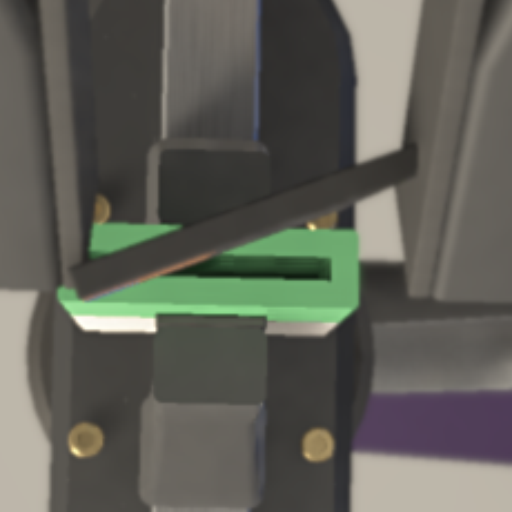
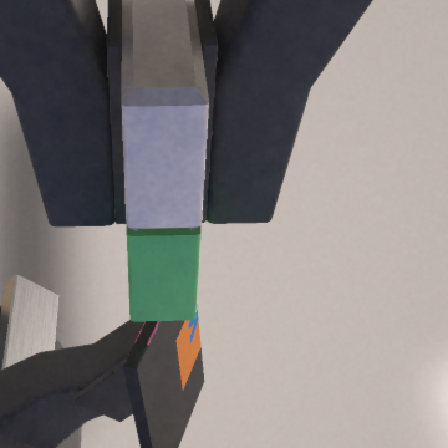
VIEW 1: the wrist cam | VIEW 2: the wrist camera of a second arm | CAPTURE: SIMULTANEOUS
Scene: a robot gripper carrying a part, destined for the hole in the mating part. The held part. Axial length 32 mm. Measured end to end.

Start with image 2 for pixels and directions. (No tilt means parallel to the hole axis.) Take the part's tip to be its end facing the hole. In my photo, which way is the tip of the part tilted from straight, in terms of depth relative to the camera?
Away from the camera
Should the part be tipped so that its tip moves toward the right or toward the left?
Its tip should move toward the right.
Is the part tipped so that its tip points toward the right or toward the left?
Its tip points toward the left.
